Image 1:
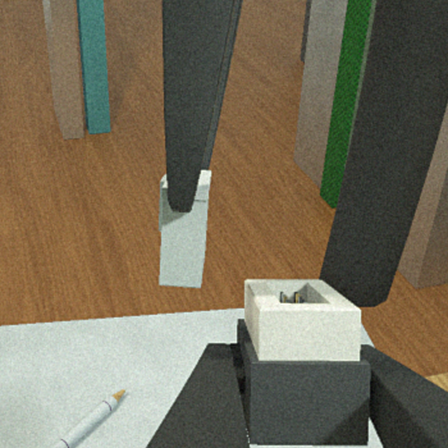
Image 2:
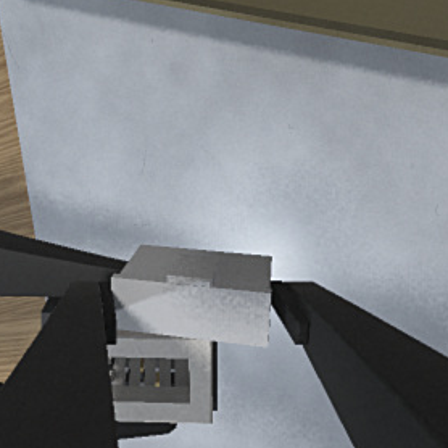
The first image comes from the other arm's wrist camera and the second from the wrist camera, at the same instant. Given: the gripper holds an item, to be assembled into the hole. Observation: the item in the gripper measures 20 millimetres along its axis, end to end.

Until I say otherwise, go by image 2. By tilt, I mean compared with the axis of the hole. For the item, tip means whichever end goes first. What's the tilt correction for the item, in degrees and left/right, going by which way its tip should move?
10° left
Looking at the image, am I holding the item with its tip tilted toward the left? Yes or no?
No
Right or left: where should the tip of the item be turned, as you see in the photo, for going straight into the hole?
left
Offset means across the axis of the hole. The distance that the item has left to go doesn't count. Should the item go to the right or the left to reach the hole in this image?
The left
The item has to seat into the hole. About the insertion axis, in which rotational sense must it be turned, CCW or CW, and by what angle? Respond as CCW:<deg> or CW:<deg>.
CCW:3
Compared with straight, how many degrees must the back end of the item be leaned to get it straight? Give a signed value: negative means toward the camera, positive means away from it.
-3°
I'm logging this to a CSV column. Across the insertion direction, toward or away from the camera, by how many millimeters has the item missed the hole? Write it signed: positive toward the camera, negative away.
22.9
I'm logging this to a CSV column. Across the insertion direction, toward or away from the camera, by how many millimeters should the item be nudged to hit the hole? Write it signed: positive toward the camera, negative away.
-22.9
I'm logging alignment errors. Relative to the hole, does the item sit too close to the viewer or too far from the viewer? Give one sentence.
It sits too close to the viewer.
